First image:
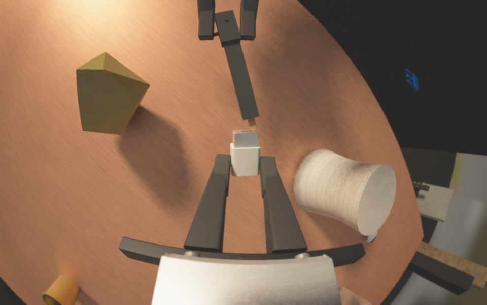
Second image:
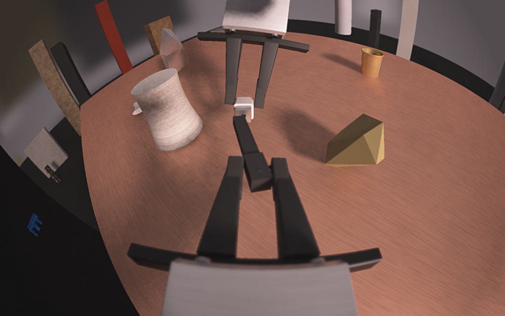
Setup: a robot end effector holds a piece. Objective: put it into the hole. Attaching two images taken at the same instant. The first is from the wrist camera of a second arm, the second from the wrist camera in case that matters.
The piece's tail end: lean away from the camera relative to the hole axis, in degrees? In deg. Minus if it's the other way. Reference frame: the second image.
1
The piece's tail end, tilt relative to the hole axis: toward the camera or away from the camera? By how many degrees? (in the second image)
away, 1 degree
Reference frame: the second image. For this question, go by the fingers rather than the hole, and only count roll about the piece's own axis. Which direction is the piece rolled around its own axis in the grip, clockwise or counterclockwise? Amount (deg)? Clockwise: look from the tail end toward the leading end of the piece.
Can't tell exactly from this view: probably between 11 degrees clockwise and 43 degrees counterclockwise. I'd look again from closer, or from another side.
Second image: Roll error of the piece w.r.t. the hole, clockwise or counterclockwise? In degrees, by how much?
Can't tell exactly from this view: probably between 47 degrees clockwise and 7 degrees counterclockwise. A closer look or another angle would help.
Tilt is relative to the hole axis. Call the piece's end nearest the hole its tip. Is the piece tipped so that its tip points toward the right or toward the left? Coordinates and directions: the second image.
Its tip points toward the left.
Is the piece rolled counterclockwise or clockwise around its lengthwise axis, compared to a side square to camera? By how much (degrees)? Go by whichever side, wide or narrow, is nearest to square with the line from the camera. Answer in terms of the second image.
Hard to tell from this view: somewhere between 36 degrees clockwise and 18 degrees counterclockwise. A closer look or another angle would help.
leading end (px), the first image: (253, 130)
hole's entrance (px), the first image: (244, 131)
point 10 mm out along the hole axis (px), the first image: (245, 113)
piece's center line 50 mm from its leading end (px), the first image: (231, 45)
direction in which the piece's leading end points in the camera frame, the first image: [0.24, 0.94, 0.22]
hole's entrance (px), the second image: (243, 116)
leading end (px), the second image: (236, 115)
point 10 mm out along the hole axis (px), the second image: (242, 122)
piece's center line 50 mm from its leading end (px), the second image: (251, 157)
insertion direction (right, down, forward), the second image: [0.01, -0.62, 0.78]
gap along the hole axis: 0.4 mm
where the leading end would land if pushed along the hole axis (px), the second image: (236, 114)
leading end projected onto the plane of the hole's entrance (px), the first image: (253, 131)
